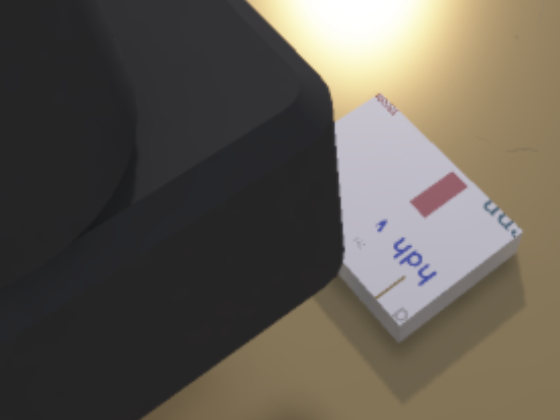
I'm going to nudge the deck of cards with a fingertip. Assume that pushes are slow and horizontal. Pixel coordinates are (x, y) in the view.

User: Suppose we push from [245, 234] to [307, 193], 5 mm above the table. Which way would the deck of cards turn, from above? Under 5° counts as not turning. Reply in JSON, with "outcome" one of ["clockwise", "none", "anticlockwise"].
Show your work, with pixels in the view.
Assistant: In the view, it goes mostly right.
The center of mass is at [389, 210]. Projected to the push's height, it's at [388, 215].
The push's line passes above the center of mass.
Pushing right, above the center of mass, turns it clockwise.
Answer: {"outcome": "clockwise"}
